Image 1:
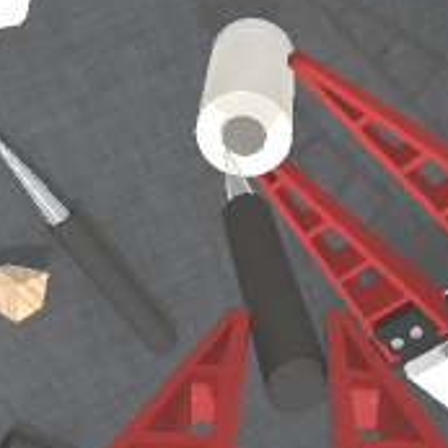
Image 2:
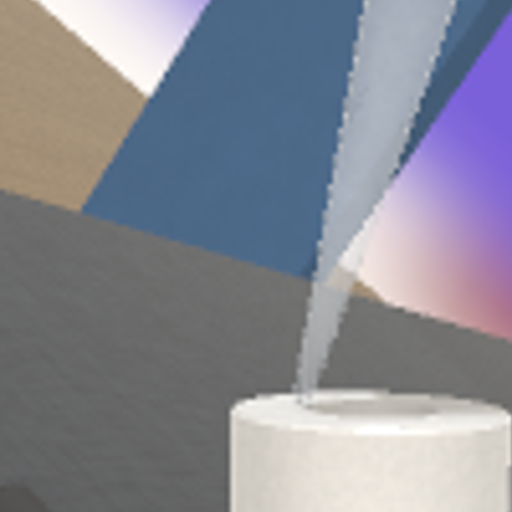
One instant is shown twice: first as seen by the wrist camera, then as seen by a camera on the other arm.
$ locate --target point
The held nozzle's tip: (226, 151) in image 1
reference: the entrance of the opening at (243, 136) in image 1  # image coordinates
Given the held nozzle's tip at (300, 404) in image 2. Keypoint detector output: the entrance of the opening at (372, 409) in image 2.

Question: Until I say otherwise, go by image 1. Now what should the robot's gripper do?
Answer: Swing the held nozzle's rear end 10° left and 10° farther from the camera, pivoting on its tip. Move the held nozzle 3.6 mm right and 4.8 mm closer to the camera. Then push it straight in.
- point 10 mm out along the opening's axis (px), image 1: (241, 158)
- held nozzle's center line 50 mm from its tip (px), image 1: (257, 250)
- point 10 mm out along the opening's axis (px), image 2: (375, 285)
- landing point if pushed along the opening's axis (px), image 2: (300, 407)
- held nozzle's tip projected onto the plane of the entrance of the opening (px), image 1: (226, 150)

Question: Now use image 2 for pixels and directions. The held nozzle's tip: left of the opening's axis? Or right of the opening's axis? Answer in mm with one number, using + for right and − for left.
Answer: -6.0
